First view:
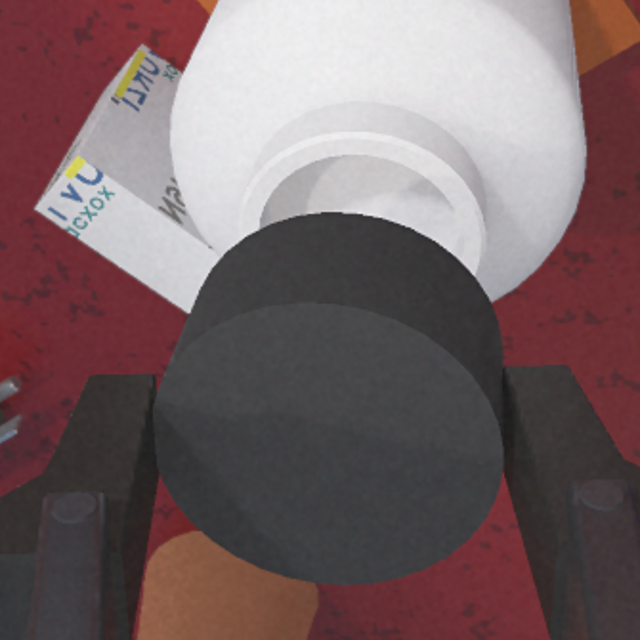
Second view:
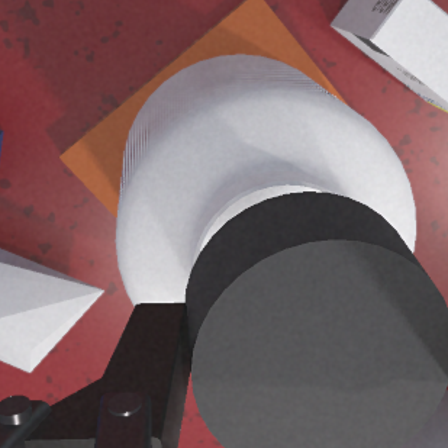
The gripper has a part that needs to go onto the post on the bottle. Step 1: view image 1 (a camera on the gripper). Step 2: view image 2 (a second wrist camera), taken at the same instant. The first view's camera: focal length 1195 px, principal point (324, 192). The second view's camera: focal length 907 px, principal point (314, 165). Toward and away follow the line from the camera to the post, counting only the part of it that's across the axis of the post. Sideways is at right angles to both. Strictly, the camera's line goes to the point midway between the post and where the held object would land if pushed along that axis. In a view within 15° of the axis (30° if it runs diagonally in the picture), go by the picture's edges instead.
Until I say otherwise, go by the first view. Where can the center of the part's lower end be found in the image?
(344, 349)
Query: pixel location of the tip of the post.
(360, 242)
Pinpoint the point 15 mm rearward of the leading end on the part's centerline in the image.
(331, 414)
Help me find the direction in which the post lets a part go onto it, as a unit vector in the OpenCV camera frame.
[0.12, -0.54, 0.83]
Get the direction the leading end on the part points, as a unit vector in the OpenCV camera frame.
[0.13, -0.46, 0.88]
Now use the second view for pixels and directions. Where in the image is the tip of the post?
(285, 270)
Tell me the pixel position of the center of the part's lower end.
(302, 301)
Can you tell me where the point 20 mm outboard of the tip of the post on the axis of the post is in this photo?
(301, 305)
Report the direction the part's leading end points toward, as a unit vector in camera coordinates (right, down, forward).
[-0.18, -0.31, 0.93]
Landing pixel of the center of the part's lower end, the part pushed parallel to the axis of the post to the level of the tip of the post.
(284, 261)
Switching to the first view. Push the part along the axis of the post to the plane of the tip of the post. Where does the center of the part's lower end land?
(360, 253)
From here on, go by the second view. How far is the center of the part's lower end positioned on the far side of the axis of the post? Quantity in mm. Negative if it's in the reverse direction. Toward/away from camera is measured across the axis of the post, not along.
-2.0
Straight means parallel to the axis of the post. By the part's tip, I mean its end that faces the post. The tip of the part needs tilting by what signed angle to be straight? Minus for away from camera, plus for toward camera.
-5°
